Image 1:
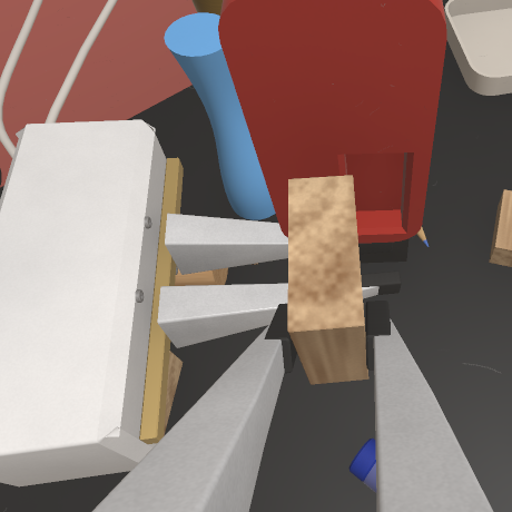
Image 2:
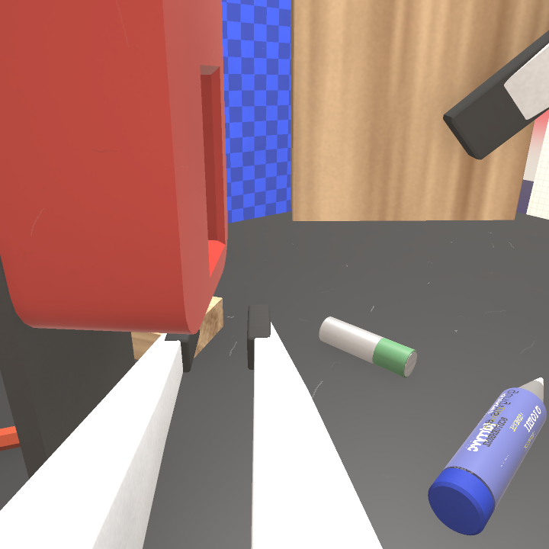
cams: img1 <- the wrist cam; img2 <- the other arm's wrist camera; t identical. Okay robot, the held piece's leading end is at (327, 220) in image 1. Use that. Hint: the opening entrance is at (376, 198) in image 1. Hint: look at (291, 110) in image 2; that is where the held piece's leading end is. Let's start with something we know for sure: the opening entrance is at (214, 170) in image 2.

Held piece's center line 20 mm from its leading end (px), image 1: (330, 274)
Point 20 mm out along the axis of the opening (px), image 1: (378, 245)
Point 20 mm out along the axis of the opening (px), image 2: (292, 172)
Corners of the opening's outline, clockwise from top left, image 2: (202, 75), (218, 74), (224, 240), (210, 267)
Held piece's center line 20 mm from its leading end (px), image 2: (387, 110)
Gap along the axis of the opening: 2.0 cm
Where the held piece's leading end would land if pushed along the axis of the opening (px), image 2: (198, 108)
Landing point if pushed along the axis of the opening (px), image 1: (328, 171)
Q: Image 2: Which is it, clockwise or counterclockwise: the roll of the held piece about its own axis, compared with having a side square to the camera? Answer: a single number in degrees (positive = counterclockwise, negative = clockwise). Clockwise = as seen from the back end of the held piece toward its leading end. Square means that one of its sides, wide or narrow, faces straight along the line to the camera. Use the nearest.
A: 4
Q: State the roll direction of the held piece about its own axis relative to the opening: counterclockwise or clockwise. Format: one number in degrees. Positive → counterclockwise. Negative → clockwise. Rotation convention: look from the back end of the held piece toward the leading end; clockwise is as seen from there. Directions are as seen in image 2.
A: 0
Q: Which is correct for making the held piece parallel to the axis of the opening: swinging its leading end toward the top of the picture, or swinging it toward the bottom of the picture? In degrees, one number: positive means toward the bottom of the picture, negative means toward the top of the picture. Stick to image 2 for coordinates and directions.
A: -2
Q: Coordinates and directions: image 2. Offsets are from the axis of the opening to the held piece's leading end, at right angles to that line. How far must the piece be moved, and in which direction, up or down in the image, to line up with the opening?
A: 14 mm down
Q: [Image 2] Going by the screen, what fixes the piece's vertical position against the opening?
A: Bring it lower
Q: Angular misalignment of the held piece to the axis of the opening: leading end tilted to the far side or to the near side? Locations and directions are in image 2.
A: Near side
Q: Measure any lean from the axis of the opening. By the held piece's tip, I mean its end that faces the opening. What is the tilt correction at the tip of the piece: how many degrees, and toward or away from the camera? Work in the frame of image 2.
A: 2° away from the camera
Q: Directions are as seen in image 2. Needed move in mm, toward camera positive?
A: -18 mm
